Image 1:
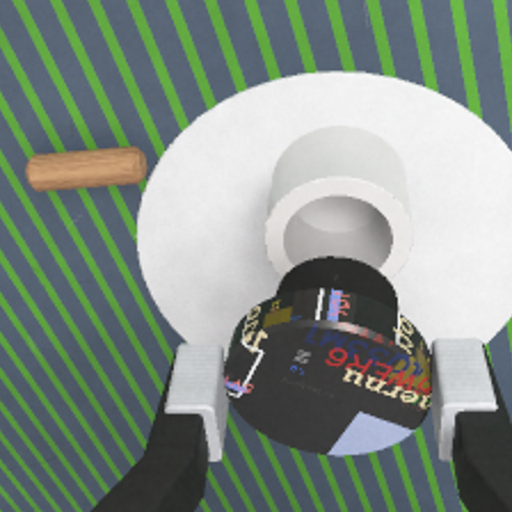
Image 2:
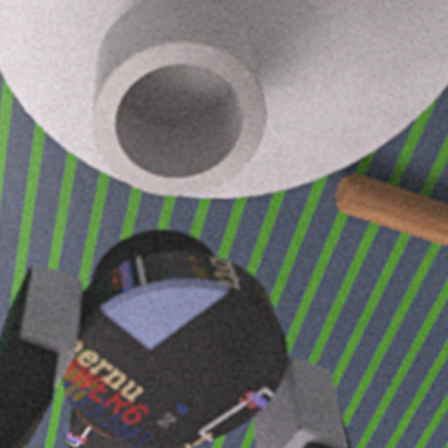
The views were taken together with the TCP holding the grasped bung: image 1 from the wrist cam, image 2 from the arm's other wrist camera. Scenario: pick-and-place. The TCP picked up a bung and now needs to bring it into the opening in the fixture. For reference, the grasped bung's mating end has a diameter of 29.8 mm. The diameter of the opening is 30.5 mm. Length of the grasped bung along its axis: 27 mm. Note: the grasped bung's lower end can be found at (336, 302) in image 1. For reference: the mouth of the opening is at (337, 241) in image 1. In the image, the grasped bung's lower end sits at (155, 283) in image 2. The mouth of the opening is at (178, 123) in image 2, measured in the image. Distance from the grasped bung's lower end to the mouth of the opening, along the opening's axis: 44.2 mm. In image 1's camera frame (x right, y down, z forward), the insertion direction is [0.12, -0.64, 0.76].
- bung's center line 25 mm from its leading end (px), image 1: (325, 387)
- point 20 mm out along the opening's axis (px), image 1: (336, 286)
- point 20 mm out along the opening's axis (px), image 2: (183, 167)
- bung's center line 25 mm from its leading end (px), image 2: (173, 365)
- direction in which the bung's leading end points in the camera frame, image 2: [-0.04, -0.59, 0.81]
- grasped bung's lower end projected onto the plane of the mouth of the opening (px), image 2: (150, 172)
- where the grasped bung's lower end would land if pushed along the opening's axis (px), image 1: (337, 196)
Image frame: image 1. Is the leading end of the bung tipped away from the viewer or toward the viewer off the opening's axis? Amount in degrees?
toward, 4 deg
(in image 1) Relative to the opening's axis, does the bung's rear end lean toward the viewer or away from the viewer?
away
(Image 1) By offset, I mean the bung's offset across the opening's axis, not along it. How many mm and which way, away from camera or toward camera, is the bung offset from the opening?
14.9 mm toward the camera.
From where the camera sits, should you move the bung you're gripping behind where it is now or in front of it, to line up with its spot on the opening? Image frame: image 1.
Behind
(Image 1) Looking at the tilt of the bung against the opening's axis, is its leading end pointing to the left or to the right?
right
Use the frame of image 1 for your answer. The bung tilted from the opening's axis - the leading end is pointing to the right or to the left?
right
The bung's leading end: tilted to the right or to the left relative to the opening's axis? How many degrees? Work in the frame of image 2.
left, 6 deg
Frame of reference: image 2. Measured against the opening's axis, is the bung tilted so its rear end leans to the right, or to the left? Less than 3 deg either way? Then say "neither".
right
